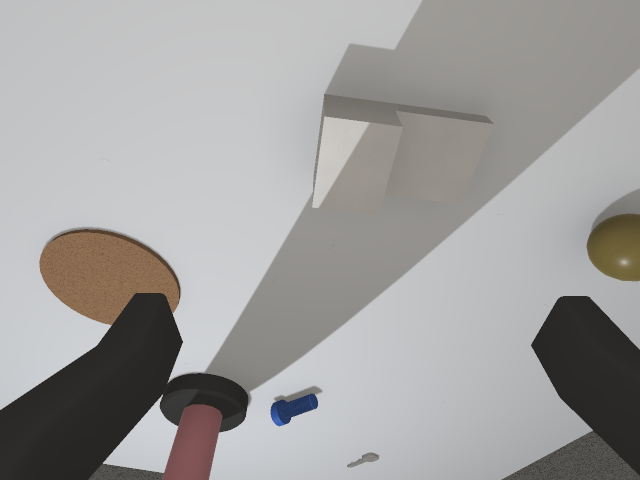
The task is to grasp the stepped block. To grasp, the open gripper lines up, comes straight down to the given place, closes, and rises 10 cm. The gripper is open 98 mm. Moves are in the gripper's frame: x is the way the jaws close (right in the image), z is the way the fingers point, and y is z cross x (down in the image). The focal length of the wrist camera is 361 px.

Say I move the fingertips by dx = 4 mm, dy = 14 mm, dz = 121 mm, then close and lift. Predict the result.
It's held firmly, and lifts cleanly.

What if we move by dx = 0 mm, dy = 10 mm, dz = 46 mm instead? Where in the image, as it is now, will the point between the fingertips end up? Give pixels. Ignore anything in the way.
[347, 244]

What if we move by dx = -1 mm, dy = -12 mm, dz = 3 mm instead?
[357, 283]

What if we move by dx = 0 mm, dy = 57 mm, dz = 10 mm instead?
[346, 397]

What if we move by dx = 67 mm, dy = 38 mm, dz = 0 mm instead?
[552, 399]

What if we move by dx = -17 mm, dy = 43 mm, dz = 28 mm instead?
[303, 337]

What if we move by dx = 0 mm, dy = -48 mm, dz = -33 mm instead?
[409, 270]

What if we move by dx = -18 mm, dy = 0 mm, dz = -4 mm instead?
[291, 332]

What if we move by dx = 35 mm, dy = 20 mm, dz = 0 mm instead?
[472, 366]
